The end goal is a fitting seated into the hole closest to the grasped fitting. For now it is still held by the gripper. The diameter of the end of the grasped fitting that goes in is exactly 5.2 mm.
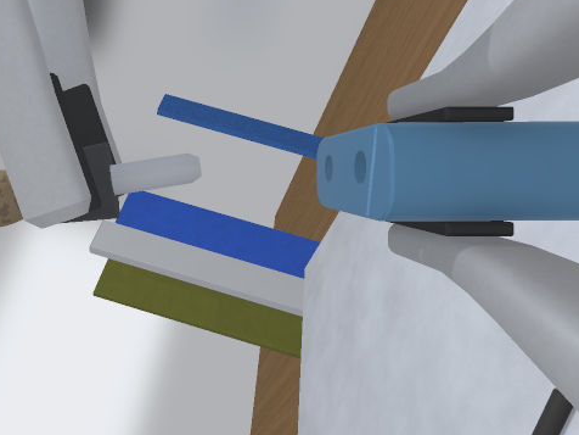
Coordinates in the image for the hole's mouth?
(360, 167)
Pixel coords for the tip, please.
(199, 166)
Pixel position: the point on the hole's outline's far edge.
(354, 167)
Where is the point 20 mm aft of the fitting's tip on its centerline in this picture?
(83, 184)
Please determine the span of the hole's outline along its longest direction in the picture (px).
34
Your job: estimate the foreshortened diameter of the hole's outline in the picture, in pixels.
12
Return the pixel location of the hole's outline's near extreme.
(366, 167)
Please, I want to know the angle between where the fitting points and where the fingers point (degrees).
80.2
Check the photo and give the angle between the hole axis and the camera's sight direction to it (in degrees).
70.4
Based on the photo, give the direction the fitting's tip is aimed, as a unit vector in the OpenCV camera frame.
[0.99, -0.16, 0.06]
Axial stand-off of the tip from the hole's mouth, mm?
26.1 mm
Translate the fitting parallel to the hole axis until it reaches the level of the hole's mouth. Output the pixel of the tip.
(352, 165)
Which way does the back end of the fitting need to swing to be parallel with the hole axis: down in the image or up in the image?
Up
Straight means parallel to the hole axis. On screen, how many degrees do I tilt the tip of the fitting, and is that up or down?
8.6°, down
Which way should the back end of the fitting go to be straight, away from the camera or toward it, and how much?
Away from the camera, 5.3 degrees.
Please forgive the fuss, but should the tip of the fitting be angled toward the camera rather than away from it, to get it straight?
Yes
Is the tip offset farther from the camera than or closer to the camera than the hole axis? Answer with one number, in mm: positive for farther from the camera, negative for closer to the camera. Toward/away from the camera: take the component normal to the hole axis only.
3.4
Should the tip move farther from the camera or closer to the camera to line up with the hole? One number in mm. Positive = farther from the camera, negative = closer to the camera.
-3.4
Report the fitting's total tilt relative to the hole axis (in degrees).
10.1
